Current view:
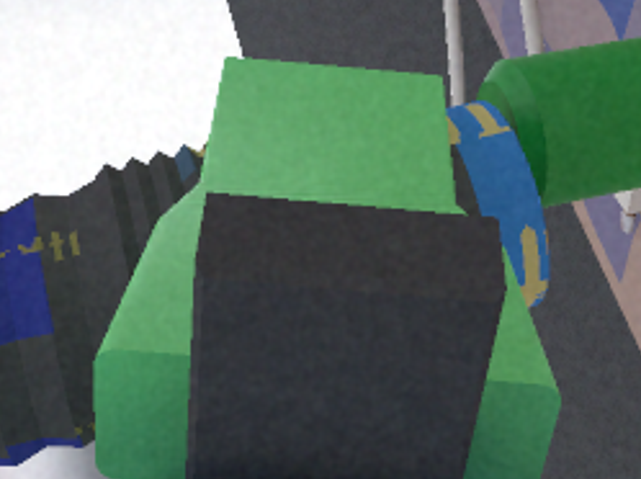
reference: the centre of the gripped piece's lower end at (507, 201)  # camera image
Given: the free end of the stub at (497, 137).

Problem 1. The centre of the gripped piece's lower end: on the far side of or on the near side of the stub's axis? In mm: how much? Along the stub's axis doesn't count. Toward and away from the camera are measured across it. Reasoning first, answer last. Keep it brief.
Leading end at (507, 201), stub at (497, 137)
Gap along the axis ≈ 2.7 mm
Pushed straight on, it lands at (531, 196)
Its miss has a component of 21.3 px to the near side
Scale that way ≈ 3.43 px/mm
Offset = 21.3 / 3.43 = 6.2 mm
So: 6.2 mm to the near side

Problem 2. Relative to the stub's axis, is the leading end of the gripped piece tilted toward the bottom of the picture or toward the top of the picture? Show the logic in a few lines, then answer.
Leading end at (507, 201)
30 mm back along its center line: (220, 275)
If it were straight, that would be at (218, 257)
The difference has a component of 18.7 px toward the bottom of the picture
At about 10.57 px/mm, that's 18.7 / 10.57 = 1.8 mm
Its rear end leans asin(1.8 / 30) = 3° that way, so its leading end points toward the top of the picture
So: Up

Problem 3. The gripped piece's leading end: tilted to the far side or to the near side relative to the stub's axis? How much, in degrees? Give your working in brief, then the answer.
Leading end at (507, 201)
30 mm back along its center line: (220, 275)
If it were straight, that would be at (218, 257)
The difference has a component of 2.4 px to the far side
At about 1.35 px/mm, that's 2.4 / 1.35 = 1.8 mm
Its rear end leans asin(1.8 / 30) = 3° that way, so its leading end points to the near side
So: 3° to the near side
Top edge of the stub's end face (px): (486, 81)
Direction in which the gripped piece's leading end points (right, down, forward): [0.96, -0.20, 0.21]
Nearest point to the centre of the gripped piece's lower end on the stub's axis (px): (474, 141)
